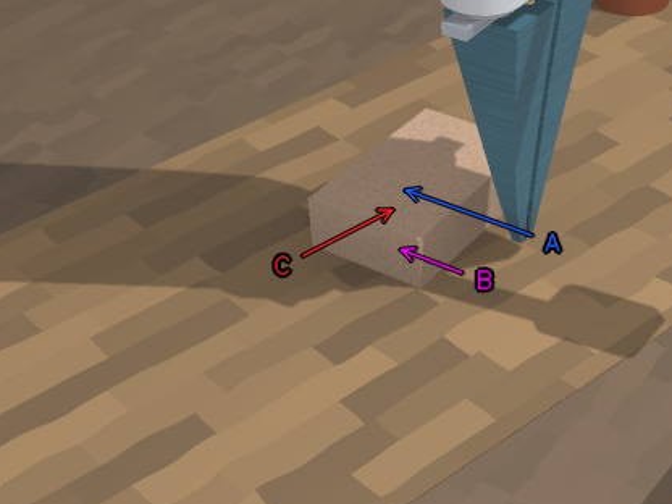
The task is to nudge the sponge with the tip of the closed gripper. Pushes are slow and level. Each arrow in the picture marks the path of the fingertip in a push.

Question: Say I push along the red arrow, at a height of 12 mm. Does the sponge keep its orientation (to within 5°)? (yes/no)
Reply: yes
